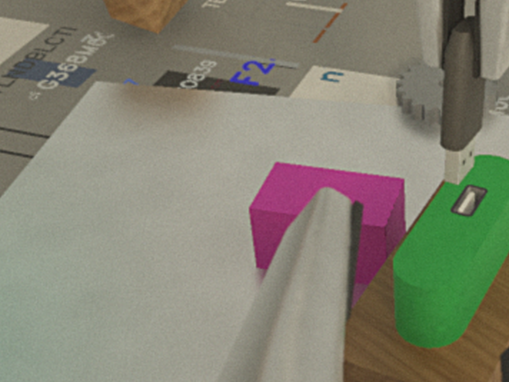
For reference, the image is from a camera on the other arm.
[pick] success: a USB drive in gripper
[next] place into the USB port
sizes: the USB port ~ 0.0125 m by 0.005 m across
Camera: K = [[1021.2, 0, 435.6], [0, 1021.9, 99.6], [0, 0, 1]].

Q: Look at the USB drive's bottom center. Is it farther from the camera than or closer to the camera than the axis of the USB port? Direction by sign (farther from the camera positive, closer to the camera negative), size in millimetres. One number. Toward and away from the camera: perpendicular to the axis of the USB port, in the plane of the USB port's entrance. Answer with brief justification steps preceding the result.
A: Bottom at (458, 173), USB port at (469, 200)
Gap along the axis ≈ 11.6 mm
Pushed straight in, it lands at (458, 205)
Its miss has a component of 4.9 px closer to the camera
Scale that way ≈ 2.14 px/mm
Offset = 4.9 / 2.14 = 2.3 mm
Answer: -2.3

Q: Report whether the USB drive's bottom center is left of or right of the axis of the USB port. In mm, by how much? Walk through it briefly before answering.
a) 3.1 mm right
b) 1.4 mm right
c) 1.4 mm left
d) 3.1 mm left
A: Bottom at (458, 173), USB port at (469, 200)
Gap along the axis ≈ 11.6 mm
Pushed straight in, it lands at (458, 205)
Its miss has a component of 10.7 px left
Scale that way ≈ 3.41 px/mm
Offset = 10.7 / 3.41 = 3.1 mm
Answer: d

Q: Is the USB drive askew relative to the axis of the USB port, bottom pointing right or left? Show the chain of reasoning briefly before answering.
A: Bottom at (458, 173)
30 mm back along its center line: (465, 79)
If it were straight, that would be at (459, 84)
The difference has a component of 5.3 px right
At about 3.68 px/mm, that's 5.3 / 3.68 = 1.4 mm
Its back end leans asin(1.4 / 30) = 3° that way, so its bottom points left
Answer: Left

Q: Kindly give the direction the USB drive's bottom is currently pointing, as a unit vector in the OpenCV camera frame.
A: [-0.05, 0.89, 0.45]

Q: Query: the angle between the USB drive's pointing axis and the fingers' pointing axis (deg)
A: 5 degrees
